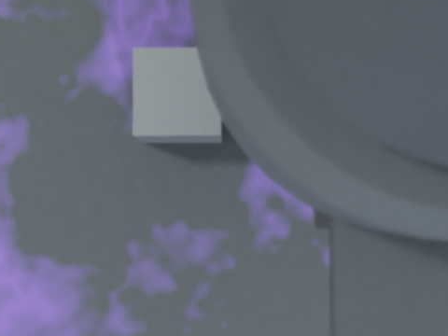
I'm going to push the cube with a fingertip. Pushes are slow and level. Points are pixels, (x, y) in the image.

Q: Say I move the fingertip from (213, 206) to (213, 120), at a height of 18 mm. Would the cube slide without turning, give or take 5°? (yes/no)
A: no

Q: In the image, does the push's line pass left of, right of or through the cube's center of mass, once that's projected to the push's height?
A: Right of it

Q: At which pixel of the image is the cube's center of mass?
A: (179, 97)

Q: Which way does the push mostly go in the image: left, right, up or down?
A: up
